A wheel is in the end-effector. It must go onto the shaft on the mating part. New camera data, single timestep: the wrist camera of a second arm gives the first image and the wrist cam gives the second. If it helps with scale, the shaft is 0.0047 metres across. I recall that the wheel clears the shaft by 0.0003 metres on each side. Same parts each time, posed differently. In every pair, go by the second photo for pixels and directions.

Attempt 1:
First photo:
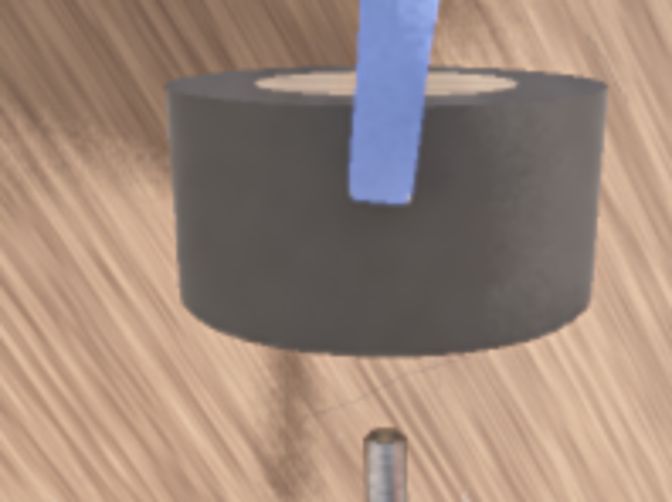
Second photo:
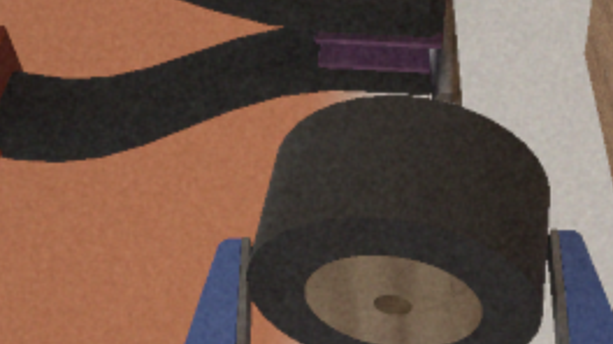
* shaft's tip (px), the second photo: (447, 107)
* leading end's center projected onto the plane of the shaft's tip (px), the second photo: (409, 108)
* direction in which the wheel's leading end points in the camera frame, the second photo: [0.14, -0.84, 0.53]
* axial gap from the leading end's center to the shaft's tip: 15 mm

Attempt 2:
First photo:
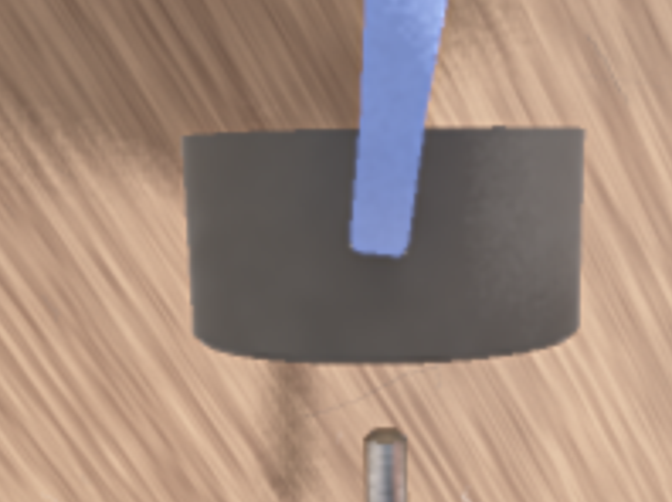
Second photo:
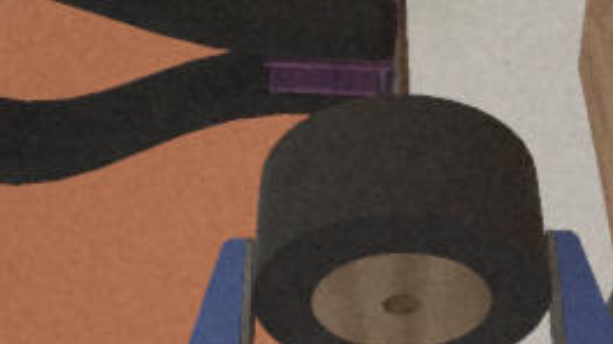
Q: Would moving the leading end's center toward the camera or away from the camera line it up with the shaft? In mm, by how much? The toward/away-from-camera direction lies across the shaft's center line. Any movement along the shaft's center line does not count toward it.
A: 0 mm
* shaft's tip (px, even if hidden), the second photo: (395, 132)
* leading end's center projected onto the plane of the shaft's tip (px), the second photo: (397, 132)
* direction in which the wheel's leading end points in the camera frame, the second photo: [-0.02, -0.83, 0.56]
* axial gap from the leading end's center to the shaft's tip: 10 mm

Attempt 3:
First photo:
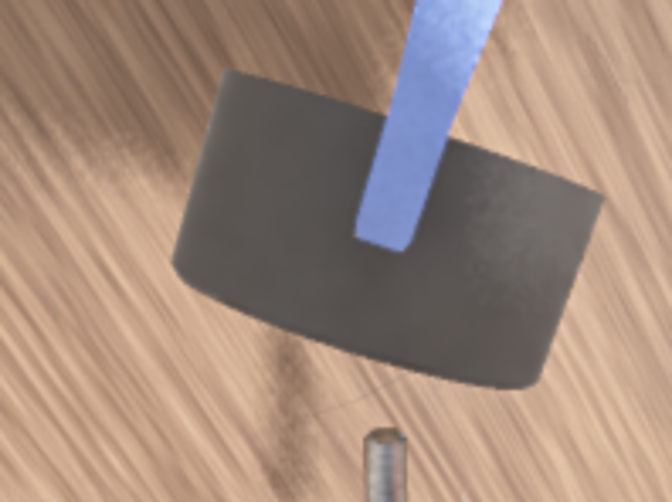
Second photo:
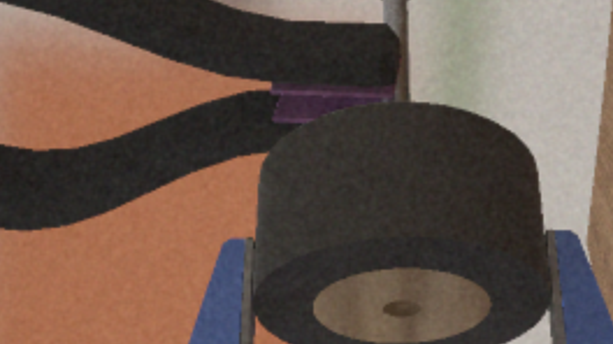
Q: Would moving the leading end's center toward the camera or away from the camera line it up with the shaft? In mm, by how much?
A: 3 mm away
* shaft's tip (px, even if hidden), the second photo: (396, 150)
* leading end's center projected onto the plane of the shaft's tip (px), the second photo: (398, 134)
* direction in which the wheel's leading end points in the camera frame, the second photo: [-0.02, -0.89, 0.45]
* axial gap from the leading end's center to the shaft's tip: 11 mm

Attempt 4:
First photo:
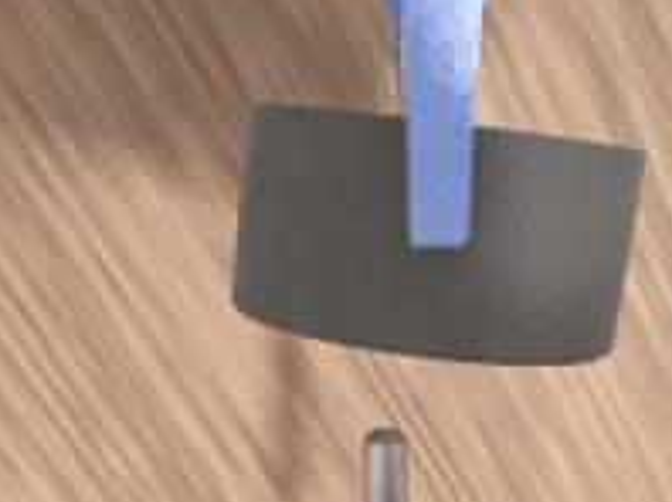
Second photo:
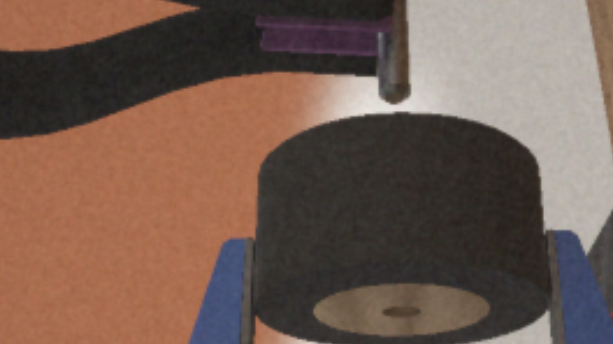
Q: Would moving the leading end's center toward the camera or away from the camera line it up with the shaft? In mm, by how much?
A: 4 mm toward
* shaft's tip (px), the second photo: (394, 98)
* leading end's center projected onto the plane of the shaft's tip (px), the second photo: (397, 113)
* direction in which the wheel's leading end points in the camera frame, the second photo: [-0.02, -0.94, 0.33]
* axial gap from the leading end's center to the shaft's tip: 11 mm

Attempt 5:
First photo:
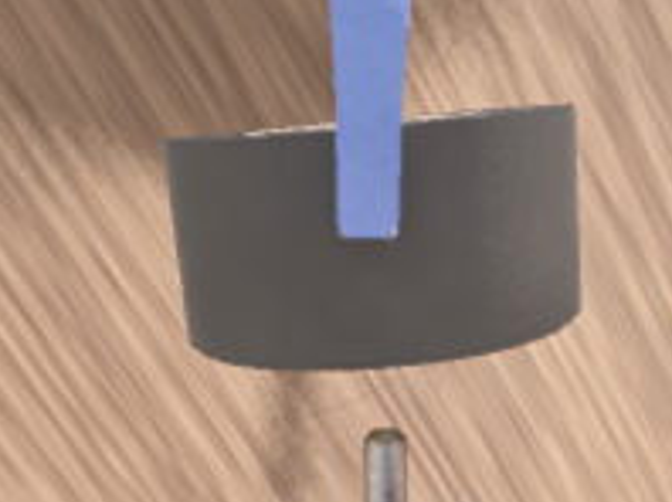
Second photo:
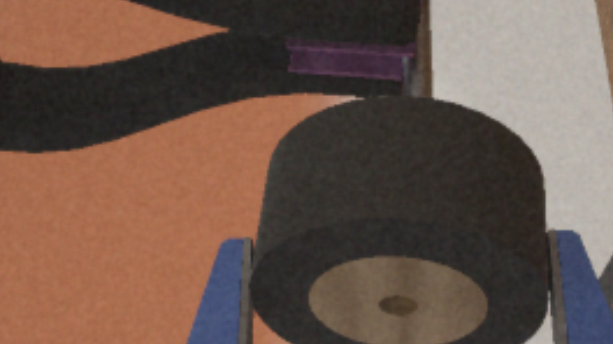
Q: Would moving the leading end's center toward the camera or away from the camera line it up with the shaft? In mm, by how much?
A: 0 mm
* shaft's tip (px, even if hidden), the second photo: (418, 121)
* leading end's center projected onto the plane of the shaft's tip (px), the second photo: (405, 121)
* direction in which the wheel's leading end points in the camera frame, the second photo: [0.06, -0.84, 0.53]
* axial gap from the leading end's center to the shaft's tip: 11 mm

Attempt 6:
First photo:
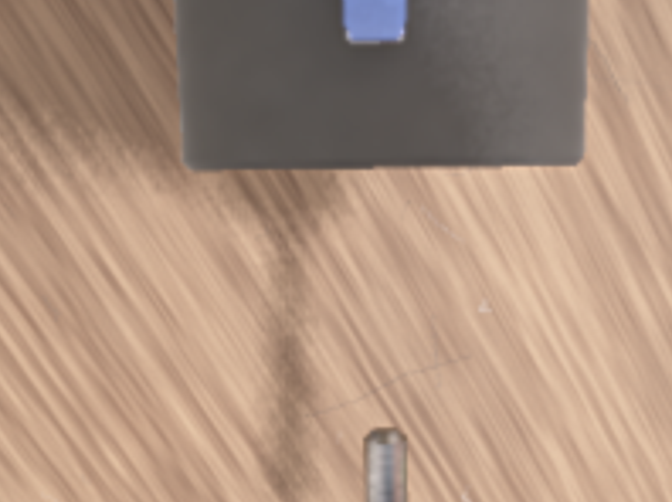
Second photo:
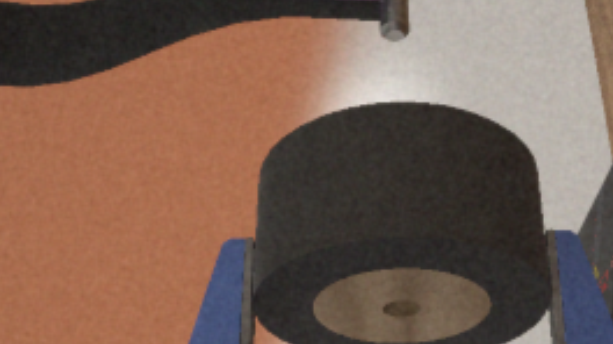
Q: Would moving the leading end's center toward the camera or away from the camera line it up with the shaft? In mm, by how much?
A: 0 mm
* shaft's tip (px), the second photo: (394, 35)
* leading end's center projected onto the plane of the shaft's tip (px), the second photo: (394, 35)
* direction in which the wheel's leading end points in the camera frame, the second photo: [-0.02, -0.89, 0.45]
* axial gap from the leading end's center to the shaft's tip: 27 mm
